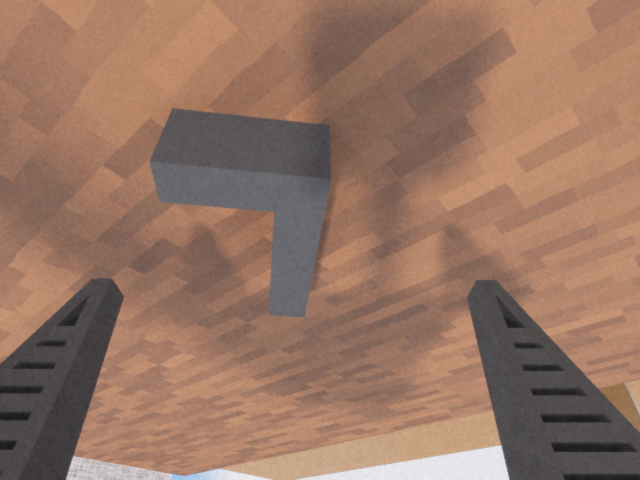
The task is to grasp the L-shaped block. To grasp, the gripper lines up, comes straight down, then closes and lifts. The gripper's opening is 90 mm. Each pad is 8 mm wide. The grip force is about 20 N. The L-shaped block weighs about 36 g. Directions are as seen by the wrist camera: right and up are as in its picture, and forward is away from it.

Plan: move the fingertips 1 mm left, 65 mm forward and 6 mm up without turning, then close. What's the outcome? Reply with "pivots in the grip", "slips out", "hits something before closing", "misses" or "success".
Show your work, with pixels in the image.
Open fingertips: (193, 255) and (409, 256)
Their height above the table: 5 mm
Way in: clear.
The fingers overlap it by 20 mm from their tips.
Width at the pads: 14 mm
Once gripped, the pads press on it head-on.
Weight: about 36 g
Center of mass: (275, 213), 34 mm horizontally from the middle of where it's gripped
The pads can hold that.
Answer: success

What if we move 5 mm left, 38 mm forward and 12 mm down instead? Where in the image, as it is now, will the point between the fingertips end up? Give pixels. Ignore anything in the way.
(286, 308)

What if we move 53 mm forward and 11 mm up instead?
(303, 244)

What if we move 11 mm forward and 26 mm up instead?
(297, 191)

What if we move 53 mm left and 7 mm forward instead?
(101, 285)

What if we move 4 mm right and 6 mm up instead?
(309, 263)

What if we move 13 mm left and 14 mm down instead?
(243, 344)

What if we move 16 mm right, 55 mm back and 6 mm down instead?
(403, 395)

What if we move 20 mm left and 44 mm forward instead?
(247, 273)
